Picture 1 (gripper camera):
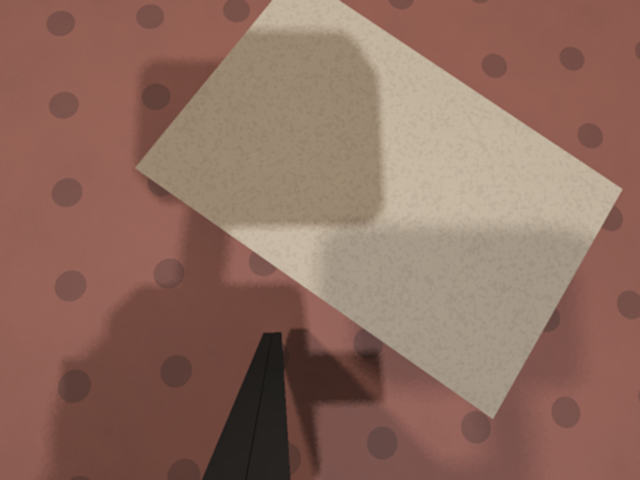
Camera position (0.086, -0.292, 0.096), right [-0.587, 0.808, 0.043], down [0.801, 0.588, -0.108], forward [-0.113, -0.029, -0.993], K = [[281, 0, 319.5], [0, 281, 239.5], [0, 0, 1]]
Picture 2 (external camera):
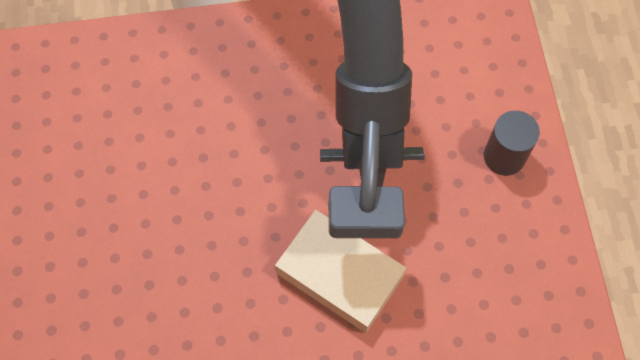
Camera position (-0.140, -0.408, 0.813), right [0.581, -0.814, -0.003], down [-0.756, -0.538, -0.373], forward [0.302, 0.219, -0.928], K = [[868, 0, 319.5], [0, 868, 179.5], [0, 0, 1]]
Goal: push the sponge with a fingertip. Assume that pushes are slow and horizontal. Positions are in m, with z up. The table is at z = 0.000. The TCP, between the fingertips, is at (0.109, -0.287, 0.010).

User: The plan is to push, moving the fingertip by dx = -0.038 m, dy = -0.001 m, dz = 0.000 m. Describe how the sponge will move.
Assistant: It slides along with almost no turn.

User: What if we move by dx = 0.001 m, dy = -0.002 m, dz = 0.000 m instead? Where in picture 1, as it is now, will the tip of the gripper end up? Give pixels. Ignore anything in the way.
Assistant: (266, 343)

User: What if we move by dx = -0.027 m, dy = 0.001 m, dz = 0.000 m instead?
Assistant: (329, 273)
